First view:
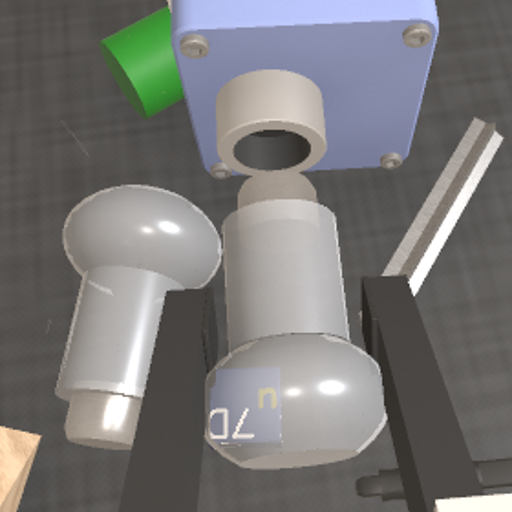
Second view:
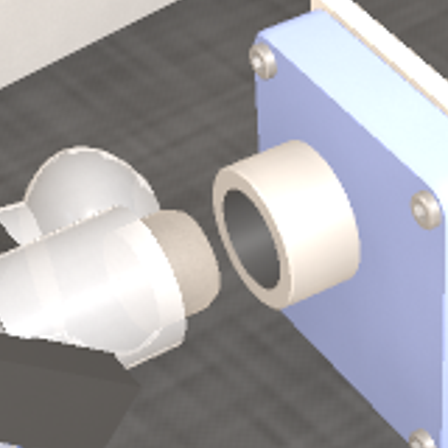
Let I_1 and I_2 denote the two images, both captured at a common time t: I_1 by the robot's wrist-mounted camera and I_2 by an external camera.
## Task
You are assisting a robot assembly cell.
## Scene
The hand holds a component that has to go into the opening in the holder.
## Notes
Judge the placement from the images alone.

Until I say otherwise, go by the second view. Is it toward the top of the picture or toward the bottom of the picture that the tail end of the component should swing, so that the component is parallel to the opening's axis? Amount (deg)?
1° up

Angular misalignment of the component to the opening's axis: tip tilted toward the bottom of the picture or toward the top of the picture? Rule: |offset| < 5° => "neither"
neither

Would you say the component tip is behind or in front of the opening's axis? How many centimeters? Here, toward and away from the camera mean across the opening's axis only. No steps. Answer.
0.2 cm in front

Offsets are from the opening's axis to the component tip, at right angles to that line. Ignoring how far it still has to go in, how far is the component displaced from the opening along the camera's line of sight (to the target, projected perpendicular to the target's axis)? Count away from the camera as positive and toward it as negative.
-2 mm
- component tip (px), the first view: (276, 187)
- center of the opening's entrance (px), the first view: (272, 151)
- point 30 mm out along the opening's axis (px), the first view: (278, 259)
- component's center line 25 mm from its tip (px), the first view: (284, 281)
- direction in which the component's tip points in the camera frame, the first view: [-0.10, -0.92, 0.38]
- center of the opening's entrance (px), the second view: (251, 239)
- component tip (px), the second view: (195, 254)
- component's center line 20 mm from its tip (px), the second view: (98, 297)
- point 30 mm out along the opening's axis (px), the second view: (107, 301)
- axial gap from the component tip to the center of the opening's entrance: 1.2 cm
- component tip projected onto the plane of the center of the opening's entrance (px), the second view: (251, 229)
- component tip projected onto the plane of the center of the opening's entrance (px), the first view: (273, 145)
